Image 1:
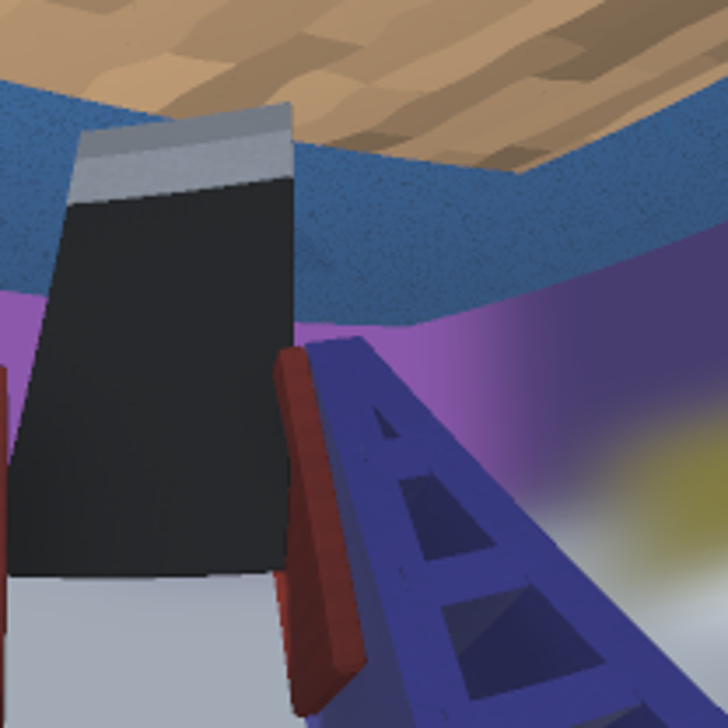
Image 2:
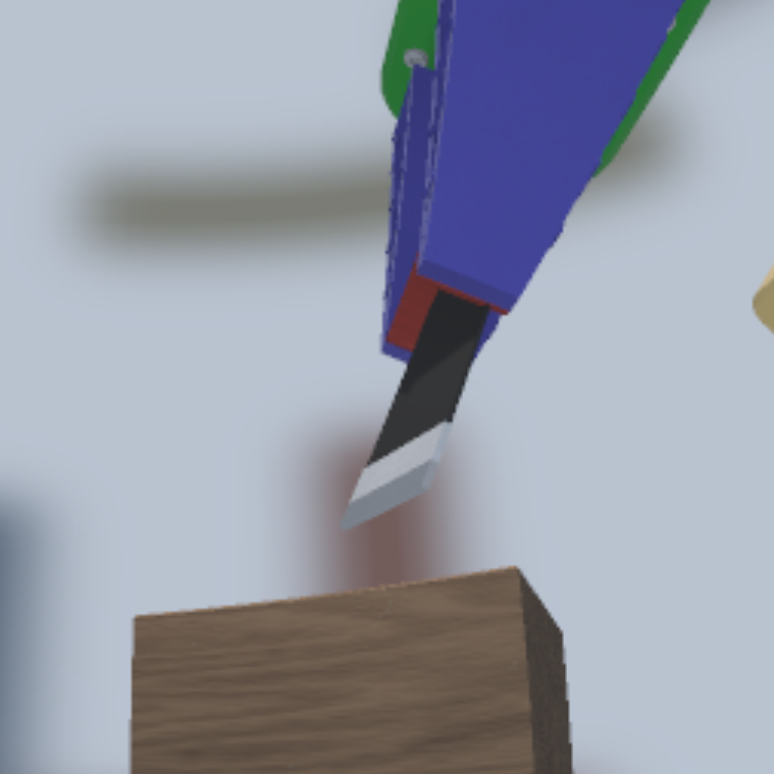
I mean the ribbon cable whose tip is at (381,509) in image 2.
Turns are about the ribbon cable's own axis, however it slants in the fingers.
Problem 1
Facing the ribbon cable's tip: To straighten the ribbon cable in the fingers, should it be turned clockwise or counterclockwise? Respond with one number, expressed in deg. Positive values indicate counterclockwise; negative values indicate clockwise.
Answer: +17

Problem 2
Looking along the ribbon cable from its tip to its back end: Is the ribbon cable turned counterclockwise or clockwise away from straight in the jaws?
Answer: Clockwise

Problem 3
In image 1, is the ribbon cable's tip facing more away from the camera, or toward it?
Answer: Away
